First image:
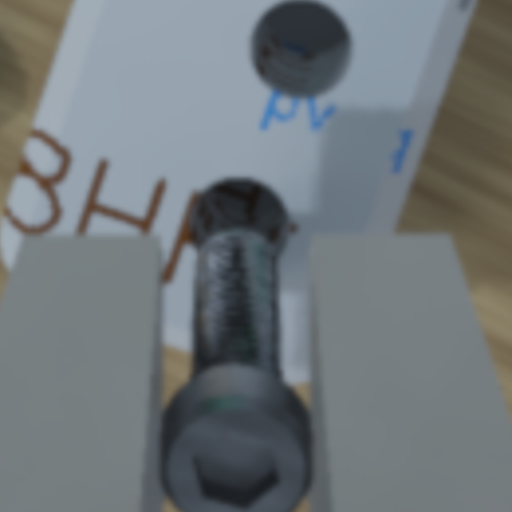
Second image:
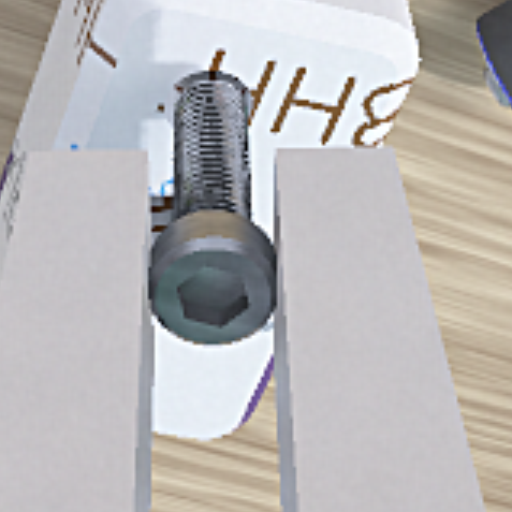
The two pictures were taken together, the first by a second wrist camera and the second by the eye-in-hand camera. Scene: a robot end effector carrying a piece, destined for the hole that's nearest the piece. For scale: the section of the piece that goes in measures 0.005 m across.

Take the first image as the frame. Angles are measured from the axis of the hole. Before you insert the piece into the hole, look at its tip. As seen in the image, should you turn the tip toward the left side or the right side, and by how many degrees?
The right side, 6 degrees
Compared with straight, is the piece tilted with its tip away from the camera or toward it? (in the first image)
It's tilted with its tip toward the camera.
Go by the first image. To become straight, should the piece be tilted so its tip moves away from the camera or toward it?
It should be tilted so its tip moves away from the camera.
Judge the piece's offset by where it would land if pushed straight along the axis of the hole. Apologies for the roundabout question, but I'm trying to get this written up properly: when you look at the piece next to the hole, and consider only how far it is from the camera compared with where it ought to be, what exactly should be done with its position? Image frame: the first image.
Move it closer to the camera
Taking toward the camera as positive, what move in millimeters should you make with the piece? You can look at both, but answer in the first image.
1.6 mm
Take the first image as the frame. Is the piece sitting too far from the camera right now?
Yes
